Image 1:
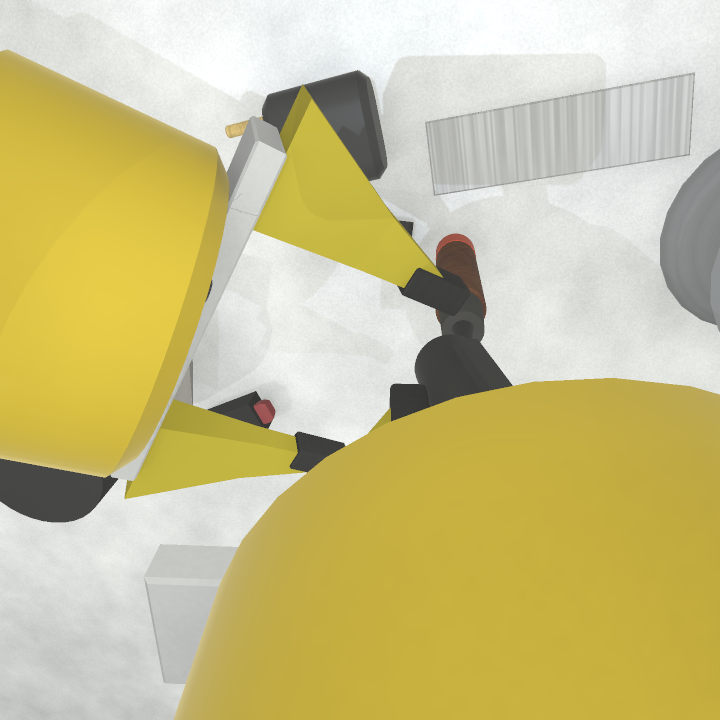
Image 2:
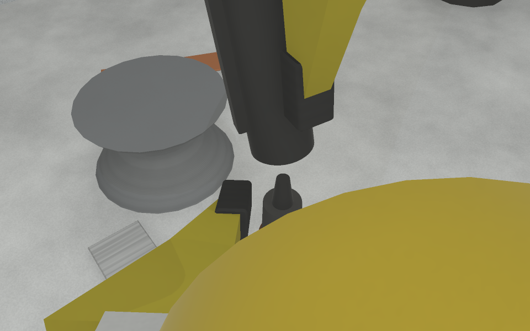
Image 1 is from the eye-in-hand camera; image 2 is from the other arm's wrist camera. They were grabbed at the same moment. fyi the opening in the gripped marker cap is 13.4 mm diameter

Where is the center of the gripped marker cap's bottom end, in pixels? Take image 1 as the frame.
(448, 365)
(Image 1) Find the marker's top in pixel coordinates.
(464, 346)
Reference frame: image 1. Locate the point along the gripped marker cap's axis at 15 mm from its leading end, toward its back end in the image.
(463, 394)
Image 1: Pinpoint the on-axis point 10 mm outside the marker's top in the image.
(466, 363)
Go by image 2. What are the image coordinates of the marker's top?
(283, 178)
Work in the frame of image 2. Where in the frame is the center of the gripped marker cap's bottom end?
(282, 146)
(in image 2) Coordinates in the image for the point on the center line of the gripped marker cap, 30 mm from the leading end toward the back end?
(262, 27)
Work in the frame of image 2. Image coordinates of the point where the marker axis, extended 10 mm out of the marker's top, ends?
(283, 153)
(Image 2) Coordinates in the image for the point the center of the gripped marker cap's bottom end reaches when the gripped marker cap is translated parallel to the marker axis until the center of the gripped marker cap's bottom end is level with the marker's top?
(281, 193)
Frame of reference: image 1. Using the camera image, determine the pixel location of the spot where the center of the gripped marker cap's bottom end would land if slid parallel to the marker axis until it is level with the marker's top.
(447, 334)
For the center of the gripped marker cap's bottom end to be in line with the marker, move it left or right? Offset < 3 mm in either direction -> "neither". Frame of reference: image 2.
neither
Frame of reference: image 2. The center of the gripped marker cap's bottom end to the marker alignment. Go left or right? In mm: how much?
right, 0.4 mm
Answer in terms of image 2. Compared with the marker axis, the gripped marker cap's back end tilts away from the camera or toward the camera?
away
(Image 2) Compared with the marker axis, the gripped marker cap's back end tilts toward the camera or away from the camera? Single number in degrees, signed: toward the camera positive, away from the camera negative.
-8
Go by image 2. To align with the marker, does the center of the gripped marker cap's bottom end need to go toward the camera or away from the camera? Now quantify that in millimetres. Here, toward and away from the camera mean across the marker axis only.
away, 5.5 mm
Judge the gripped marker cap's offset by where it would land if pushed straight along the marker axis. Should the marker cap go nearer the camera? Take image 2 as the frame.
No
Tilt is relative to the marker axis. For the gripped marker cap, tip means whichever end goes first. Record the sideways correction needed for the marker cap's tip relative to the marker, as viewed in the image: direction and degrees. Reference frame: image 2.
Left, 8°
